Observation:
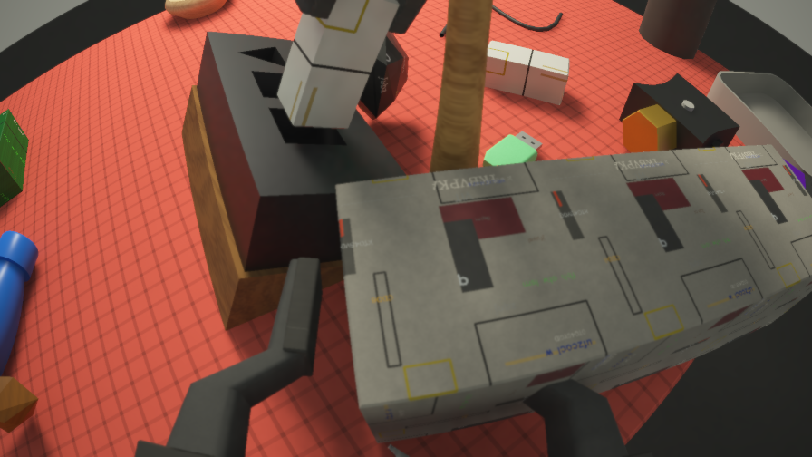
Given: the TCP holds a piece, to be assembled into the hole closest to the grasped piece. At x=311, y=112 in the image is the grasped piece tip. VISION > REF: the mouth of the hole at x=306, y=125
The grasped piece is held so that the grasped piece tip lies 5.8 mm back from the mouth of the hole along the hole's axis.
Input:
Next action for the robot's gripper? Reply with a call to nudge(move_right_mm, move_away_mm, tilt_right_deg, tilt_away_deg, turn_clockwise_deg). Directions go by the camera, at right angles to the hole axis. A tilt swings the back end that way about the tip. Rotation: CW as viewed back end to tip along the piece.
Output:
nudge(-0.1, -0.6, 0, 0, 0)
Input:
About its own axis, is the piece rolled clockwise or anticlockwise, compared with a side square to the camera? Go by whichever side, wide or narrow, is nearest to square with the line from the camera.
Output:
Anticlockwise
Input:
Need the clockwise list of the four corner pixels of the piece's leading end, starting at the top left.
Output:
x=279, y=98, x=326, y=101, x=344, y=128, x=294, y=126
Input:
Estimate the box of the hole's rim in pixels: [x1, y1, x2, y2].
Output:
[268, 107, 347, 145]
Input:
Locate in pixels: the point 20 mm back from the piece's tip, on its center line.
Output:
x=326, y=67
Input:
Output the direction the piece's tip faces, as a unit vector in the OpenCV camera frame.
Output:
[-0.39, 0.70, 0.59]
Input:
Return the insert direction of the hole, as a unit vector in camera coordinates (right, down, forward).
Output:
[-0.39, 0.71, 0.59]
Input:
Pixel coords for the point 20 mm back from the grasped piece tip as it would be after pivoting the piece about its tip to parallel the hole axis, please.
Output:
x=326, y=67
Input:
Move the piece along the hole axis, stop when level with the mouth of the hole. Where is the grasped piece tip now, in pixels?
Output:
x=307, y=125
